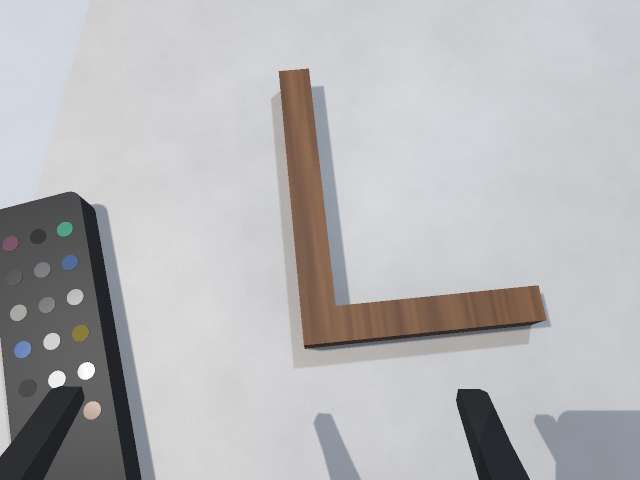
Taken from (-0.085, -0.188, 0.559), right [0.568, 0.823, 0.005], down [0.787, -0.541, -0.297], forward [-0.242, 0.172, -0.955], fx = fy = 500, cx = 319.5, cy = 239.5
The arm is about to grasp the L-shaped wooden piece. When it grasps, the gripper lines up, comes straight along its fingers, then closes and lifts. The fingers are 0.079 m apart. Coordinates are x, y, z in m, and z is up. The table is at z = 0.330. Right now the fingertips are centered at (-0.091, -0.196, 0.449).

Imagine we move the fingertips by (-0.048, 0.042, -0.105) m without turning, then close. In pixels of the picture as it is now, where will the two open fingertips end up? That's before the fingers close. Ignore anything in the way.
(223, 245) and (399, 247)

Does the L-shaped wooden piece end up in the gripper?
Yes.

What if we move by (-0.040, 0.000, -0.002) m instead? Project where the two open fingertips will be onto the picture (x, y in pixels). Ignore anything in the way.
(11, 247) and (347, 249)

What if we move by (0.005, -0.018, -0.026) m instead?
(72, 453) and (386, 455)

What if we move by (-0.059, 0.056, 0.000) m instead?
(174, 69) and (479, 71)

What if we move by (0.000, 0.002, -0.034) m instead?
(143, 389) and (428, 391)

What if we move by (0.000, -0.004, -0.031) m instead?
(123, 400) and (415, 402)

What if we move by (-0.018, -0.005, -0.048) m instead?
(109, 351) and (365, 353)

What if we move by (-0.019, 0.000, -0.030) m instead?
(99, 332) and (384, 334)
